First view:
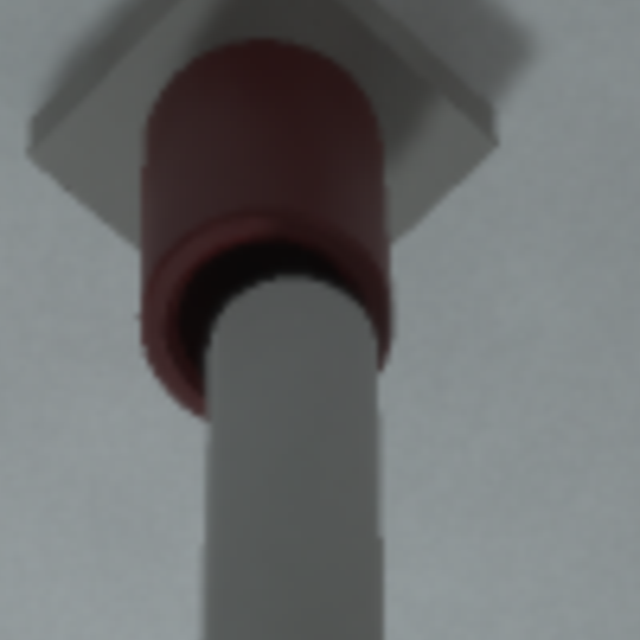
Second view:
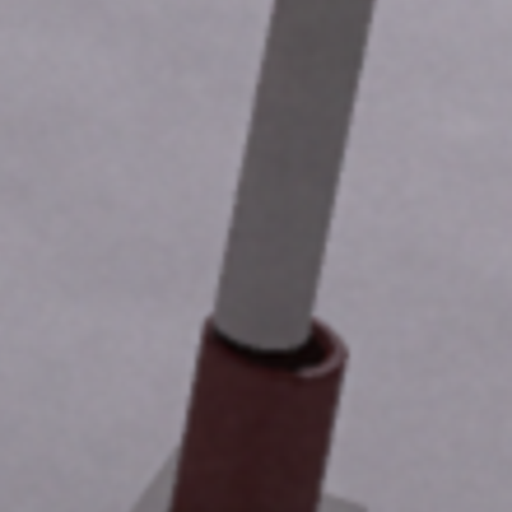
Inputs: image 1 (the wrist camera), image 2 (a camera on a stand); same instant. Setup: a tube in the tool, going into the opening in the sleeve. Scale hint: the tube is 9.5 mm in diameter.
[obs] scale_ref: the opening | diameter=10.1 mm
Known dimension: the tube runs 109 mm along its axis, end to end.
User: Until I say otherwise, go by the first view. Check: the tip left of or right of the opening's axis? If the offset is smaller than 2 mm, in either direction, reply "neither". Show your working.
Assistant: Tip at (293, 353), opening at (267, 327)
Gap along the axis ≈ 1.3 mm
Pushed straight in, it lands at (293, 341)
Its miss has a component of 25.6 px right
Scale that way ≈ 17.78 px/mm
Offset = 25.6 / 17.78 = 1.4 mm
So: neither
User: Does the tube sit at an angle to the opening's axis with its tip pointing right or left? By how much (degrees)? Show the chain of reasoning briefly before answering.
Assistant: Tip at (293, 353)
20 mm back along its center line: (293, 557)
If it were straight, that would be at (300, 552)
The difference has a component of 7.4 px left
At about 19.07 px/mm, that's 7.4 / 19.07 = 0.4 mm
Its back end leans asin(0.4 / 20) = 1° that way, so its tip points right
So: 1° right
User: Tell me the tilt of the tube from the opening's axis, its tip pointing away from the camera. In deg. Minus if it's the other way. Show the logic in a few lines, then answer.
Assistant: Tip at (293, 353)
20 mm back along its center line: (293, 557)
If it were straight, that would be at (300, 552)
The difference has a component of 4.4 px away from the camera
At about 16.28 px/mm, that's 4.4 / 16.28 = 0.3 mm
Its back end leans asin(0.3 / 20) = 1° that way, so its tip points towards the camera
So: -1
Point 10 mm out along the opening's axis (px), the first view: (269, 422)
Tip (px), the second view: (260, 323)
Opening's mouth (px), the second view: (275, 339)
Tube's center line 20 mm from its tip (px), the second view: (297, 138)
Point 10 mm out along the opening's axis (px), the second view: (292, 247)
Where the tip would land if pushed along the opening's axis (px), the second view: (258, 335)
